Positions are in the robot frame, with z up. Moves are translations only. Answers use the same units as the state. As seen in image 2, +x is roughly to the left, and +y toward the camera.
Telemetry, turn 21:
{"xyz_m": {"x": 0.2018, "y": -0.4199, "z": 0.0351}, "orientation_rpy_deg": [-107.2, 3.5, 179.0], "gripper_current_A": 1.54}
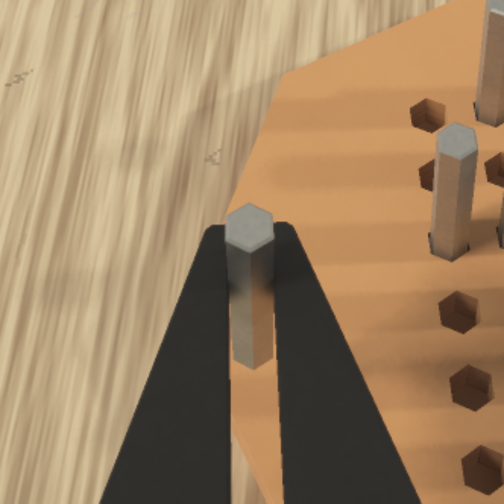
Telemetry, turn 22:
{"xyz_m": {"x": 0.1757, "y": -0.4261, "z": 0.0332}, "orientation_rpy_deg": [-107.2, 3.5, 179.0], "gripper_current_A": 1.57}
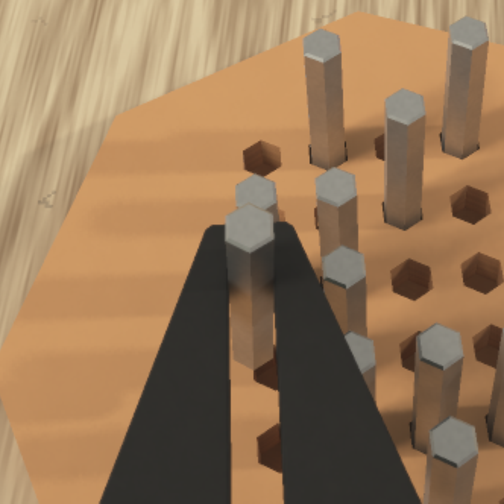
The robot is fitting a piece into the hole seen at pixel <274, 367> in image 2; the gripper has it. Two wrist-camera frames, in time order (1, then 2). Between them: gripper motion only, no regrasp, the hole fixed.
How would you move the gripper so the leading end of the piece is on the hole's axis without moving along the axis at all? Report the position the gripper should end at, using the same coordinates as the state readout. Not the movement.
{"x": 0.1737, "y": -0.4290, "z": 0.0332}
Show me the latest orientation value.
[-107.2, 3.5, 179.0]
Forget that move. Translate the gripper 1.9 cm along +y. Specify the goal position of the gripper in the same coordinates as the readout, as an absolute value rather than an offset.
{"x": 0.1757, "y": -0.4071, "z": 0.0332}
